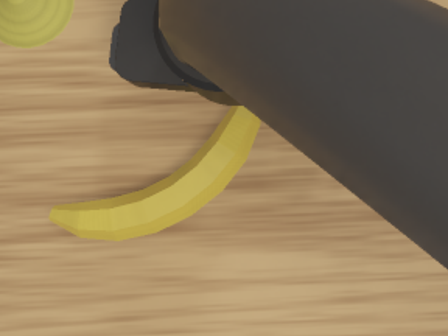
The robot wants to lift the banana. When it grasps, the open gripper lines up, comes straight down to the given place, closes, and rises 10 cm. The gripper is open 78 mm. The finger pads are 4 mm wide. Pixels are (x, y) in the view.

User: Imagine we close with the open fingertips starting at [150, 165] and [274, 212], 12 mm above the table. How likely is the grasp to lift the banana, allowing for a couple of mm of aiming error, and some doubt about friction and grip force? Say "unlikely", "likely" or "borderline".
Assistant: borderline
